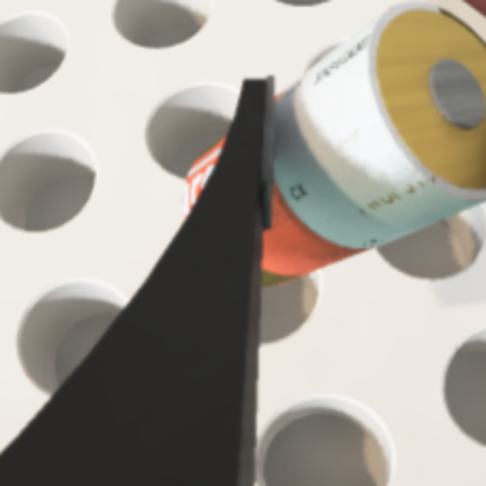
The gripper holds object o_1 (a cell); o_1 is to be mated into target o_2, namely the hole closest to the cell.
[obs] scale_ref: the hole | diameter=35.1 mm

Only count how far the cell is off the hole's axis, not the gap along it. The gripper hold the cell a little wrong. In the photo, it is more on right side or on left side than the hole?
Right side
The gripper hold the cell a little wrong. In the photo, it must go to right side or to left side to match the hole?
Left side
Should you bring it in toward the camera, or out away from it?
Out away from it
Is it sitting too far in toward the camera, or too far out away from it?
Too far in toward the camera
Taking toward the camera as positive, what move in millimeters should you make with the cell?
-1.7 mm
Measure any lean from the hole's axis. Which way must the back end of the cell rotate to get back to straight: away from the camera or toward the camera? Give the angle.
Away from the camera, 11°
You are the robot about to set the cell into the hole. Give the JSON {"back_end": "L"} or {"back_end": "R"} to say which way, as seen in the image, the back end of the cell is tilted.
{"back_end": "R"}
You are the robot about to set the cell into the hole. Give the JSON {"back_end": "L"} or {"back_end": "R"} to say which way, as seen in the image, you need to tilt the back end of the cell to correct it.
{"back_end": "L"}
